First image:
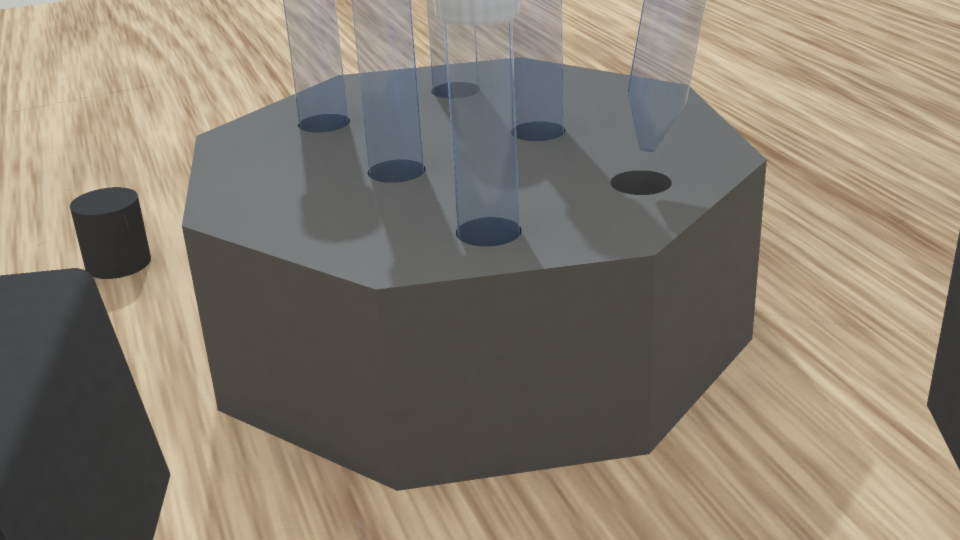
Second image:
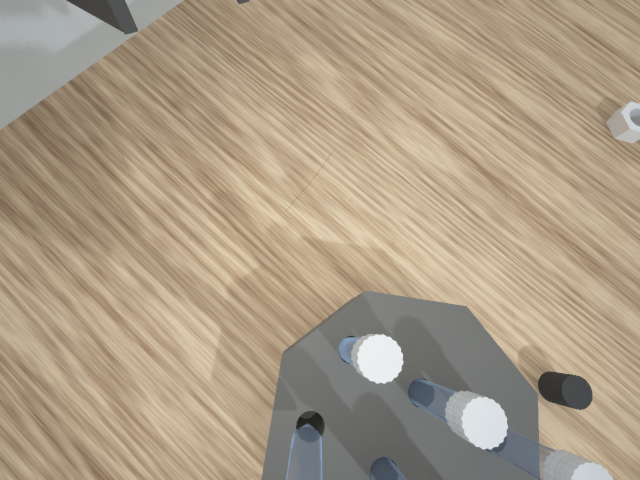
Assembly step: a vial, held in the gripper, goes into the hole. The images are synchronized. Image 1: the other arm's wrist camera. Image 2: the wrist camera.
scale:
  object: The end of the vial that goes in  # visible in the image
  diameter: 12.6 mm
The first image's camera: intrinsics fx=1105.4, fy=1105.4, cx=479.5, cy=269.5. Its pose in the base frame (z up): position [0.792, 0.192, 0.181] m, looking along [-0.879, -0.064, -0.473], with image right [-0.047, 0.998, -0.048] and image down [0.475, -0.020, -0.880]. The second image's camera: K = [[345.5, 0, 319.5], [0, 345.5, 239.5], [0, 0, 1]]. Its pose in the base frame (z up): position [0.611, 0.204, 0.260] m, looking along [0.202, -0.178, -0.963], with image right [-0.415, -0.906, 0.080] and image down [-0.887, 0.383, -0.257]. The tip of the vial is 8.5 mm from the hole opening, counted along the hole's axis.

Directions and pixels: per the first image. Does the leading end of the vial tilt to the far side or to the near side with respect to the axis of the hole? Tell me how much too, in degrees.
12.7° to the near side
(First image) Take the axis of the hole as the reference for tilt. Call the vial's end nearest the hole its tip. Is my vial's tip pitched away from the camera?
No.
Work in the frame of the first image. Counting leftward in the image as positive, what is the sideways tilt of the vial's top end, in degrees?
-8.9°
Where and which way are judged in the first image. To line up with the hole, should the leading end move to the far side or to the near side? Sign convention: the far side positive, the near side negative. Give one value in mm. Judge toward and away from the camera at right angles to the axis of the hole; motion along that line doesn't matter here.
2.3
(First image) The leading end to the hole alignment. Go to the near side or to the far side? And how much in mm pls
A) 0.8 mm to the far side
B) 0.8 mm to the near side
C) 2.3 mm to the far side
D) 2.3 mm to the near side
C
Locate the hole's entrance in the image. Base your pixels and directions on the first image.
(640, 182)
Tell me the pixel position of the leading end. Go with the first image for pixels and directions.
(646, 150)
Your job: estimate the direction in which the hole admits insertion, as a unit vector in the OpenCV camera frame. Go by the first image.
[0.05, 0.88, 0.47]
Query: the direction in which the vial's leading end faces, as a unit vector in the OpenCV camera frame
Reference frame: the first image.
[-0.14, 0.95, 0.29]
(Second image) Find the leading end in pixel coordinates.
(307, 427)
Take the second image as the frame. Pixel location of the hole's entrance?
(310, 426)
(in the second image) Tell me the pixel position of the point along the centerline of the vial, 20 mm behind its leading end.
(305, 455)
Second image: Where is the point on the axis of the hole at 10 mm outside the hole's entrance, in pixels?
(311, 432)
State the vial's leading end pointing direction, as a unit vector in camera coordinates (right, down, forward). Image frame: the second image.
[0.00, 0.00, 1.00]
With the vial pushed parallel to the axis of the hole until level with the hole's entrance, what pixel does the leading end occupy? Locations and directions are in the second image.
(306, 422)
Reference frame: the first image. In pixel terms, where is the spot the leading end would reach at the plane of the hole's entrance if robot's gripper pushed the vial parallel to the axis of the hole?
(646, 186)
